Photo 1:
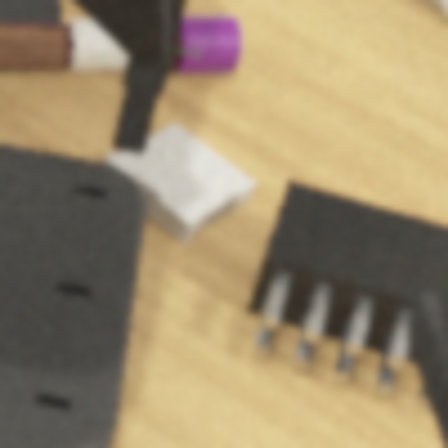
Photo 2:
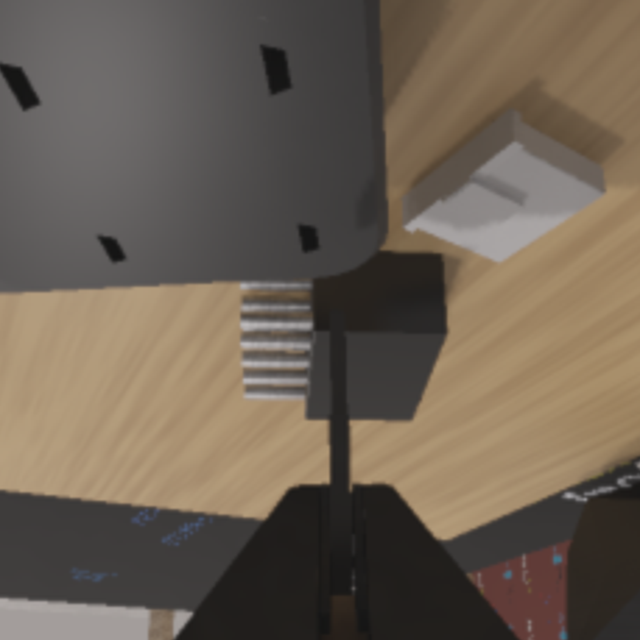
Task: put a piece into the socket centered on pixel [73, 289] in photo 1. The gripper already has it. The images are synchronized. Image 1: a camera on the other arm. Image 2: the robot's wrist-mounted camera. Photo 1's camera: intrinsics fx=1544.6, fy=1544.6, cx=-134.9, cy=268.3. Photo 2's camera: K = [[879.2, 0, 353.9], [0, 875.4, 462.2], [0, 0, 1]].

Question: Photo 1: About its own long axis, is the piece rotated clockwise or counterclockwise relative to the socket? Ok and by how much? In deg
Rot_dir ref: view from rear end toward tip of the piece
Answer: Clockwise, 4.0°
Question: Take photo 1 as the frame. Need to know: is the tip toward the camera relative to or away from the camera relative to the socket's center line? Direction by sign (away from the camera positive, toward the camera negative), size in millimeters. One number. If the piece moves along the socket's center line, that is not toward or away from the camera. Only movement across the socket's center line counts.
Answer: 30.6
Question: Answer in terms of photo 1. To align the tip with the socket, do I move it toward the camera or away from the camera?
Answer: Toward
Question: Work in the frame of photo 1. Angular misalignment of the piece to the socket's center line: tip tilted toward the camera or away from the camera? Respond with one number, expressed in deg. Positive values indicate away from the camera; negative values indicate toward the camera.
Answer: 0.0
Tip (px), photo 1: (128, 150)
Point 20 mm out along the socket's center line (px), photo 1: (91, 212)
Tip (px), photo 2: (337, 317)
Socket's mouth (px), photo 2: (113, 249)
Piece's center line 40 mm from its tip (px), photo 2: (342, 604)
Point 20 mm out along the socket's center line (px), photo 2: (102, 380)
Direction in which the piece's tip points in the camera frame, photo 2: [-0.02, -0.94, 0.34]
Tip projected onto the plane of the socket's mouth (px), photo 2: (336, 259)
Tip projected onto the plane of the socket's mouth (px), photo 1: (119, 185)
